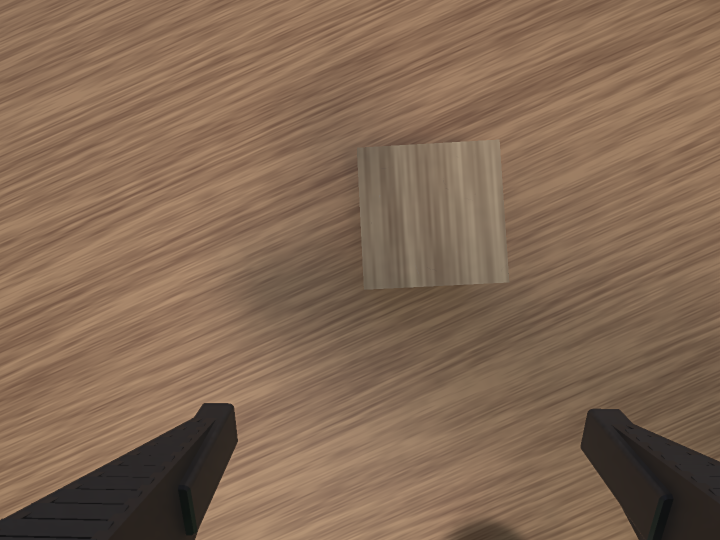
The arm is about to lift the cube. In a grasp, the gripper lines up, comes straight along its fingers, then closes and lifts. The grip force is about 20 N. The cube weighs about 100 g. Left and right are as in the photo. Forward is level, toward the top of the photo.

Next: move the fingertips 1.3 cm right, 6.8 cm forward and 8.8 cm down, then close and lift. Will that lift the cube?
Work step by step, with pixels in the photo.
Open fingertips: [326, 217] and [504, 218]
Their height above the table: 1.8 cm
Way in: clear.
The fingers overlap it by 4.2 cm from their tips.
Width at the pads: 5.6 cm
Once gripped, the pads press on it head-on.
Weight: about 100 g
Center of mass: [422, 225]
The pads can hold that.
Answer: Yes.

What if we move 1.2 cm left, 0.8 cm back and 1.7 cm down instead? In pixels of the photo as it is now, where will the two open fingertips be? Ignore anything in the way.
[216, 430] and [509, 435]
